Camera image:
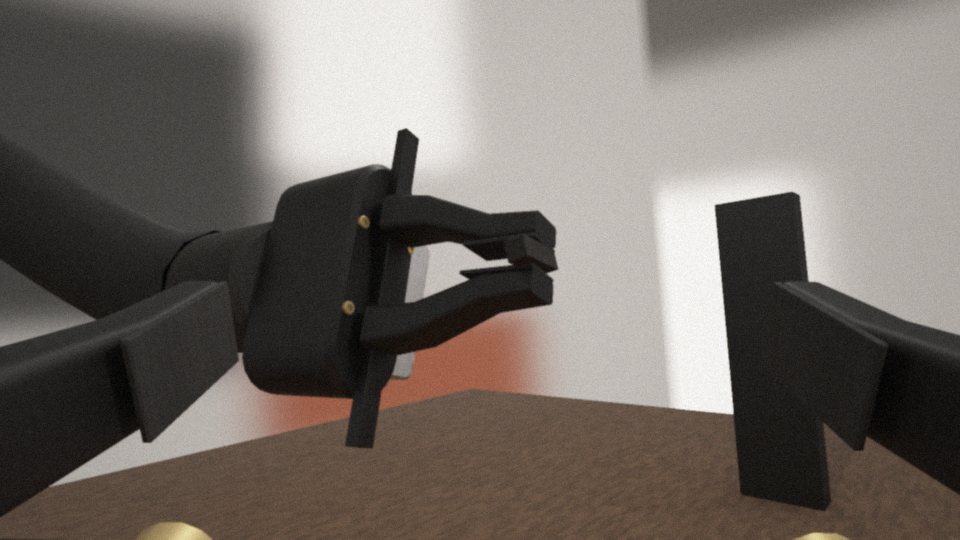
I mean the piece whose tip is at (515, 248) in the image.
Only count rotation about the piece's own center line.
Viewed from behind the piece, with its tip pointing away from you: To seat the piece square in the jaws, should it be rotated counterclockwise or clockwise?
Counterclockwise

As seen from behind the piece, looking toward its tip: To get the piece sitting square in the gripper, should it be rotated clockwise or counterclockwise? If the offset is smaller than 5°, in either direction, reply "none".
Counterclockwise
